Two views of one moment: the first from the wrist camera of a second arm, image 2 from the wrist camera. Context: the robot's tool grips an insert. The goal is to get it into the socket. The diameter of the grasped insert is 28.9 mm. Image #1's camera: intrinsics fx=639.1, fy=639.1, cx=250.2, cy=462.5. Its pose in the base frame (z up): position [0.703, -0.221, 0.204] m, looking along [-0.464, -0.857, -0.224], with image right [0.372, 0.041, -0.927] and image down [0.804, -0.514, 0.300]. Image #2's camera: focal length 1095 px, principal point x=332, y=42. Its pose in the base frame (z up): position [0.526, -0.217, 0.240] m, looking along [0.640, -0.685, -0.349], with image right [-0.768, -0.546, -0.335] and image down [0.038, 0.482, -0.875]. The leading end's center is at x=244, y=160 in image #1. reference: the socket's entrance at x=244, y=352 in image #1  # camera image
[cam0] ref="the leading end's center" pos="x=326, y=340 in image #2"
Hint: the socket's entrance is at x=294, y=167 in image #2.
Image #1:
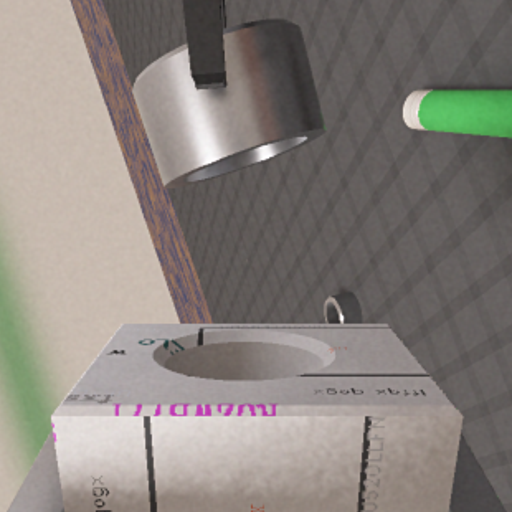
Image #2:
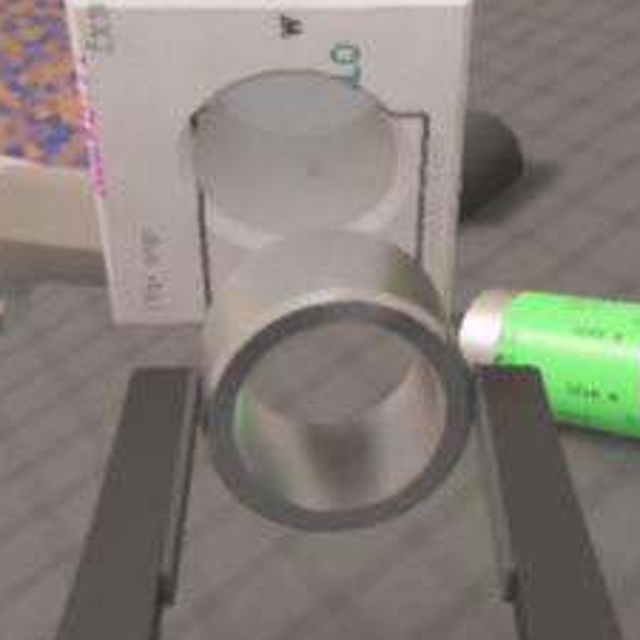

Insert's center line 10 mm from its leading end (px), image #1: x=225, y=97
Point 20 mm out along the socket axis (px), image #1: x=243, y=239
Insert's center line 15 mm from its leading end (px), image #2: x=339, y=414
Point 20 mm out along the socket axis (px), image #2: x=291, y=266
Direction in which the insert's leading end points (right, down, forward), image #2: [-0.10, -0.25, 0.96]
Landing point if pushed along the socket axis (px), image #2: x=326, y=168
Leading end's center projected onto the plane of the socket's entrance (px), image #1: x=244, y=345

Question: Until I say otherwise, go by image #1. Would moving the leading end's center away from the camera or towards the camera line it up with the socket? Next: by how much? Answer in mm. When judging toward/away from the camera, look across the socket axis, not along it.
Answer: Towards, 4 mm

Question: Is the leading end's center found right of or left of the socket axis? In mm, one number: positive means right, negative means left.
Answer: 0

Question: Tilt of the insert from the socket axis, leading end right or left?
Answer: Right

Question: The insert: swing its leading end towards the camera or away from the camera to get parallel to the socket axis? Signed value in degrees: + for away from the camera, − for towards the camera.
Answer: 6

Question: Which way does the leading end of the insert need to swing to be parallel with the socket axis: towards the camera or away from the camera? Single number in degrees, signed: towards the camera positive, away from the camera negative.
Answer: -6

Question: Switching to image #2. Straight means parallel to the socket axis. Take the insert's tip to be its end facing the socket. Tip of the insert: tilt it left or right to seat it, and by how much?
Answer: Right by 5°
